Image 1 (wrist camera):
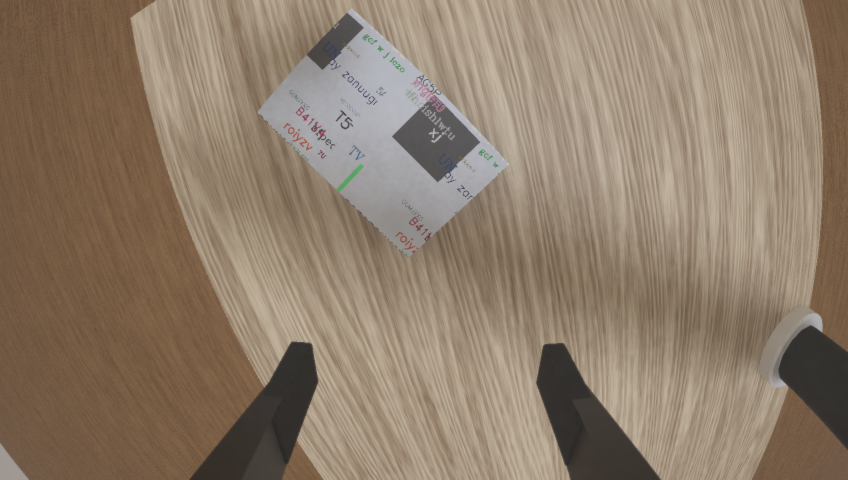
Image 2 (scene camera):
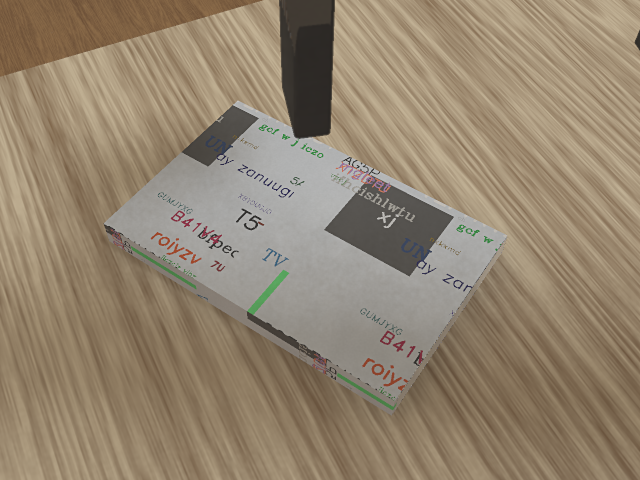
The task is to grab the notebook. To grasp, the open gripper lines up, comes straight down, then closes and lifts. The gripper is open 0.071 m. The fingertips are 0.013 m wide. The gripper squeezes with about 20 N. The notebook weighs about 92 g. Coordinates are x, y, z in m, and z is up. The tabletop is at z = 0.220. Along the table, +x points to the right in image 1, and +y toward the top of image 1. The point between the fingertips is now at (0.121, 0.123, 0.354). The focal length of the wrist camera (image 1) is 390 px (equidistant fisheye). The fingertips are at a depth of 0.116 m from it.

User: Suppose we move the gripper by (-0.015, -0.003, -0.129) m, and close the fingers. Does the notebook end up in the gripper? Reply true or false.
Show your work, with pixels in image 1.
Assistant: Open fingertips: (347, 242) and (462, 243)
Their height above the table: 0.005 m
Way in: clear.
The fingers overlap it by 0.006 m from their tips.
They meet a corner or a slope.
That's too steep for friction to hold.
Answer: false

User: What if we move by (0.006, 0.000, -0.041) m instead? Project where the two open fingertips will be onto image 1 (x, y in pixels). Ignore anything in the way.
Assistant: (354, 304) and (527, 305)

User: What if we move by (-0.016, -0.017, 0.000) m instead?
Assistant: (280, 398) and (486, 406)

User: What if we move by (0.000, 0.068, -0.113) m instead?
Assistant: (362, 127) and (494, 127)

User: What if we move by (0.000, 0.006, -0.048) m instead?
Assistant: (343, 284) and (512, 285)

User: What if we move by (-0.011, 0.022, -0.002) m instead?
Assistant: (274, 299) and (511, 302)

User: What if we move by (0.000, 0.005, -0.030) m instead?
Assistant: (334, 305) and (521, 306)

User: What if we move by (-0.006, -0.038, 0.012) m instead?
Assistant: (309, 465) and (513, 469)

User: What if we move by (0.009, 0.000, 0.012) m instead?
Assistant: (336, 387) and (576, 384)
